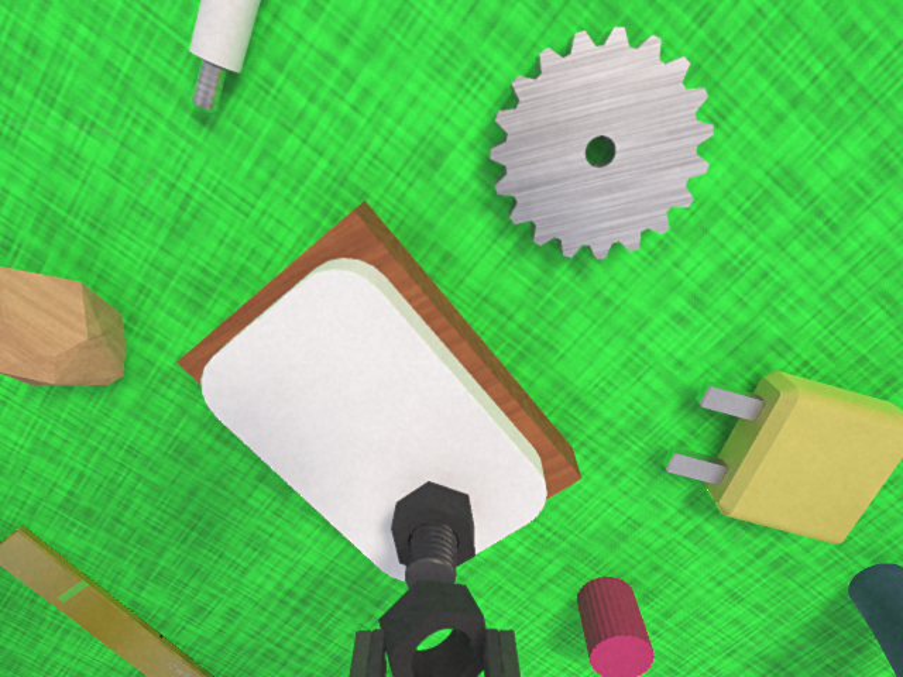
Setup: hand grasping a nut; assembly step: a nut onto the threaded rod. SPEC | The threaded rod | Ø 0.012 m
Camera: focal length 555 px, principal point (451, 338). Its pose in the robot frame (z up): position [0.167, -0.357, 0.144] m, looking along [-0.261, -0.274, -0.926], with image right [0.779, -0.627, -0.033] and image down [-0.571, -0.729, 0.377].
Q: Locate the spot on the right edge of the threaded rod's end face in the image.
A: (455, 582)

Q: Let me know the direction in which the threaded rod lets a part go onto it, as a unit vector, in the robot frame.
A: [0.00, 0.00, -1.00]

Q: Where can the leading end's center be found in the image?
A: (427, 622)

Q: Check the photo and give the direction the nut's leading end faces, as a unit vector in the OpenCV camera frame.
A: [-0.33, -0.20, 0.92]

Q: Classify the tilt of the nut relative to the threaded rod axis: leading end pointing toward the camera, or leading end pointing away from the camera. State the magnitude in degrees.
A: away, 12°

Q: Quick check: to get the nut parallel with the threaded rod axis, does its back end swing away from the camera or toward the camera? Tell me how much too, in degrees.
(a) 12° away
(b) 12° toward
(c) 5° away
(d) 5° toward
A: a

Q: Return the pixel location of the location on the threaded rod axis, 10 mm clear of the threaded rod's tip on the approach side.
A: (426, 617)

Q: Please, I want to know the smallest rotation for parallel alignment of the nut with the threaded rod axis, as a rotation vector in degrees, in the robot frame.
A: [-6, -23, 0]

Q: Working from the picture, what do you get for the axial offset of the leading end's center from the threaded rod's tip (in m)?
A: 0.0105 m

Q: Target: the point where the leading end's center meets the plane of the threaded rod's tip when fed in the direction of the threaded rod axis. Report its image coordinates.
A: (430, 583)

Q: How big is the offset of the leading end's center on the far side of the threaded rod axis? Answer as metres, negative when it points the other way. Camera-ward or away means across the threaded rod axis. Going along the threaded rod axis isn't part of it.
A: 0.0010

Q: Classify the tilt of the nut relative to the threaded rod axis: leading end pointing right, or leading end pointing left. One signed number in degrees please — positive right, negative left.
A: -20

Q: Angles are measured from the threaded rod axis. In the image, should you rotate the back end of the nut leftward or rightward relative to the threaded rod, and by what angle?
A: Leftward, 20°

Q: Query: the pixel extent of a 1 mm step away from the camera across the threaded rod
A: 3.4

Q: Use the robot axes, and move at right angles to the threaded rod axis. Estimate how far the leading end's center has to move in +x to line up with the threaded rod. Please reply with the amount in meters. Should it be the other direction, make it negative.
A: 0.0005
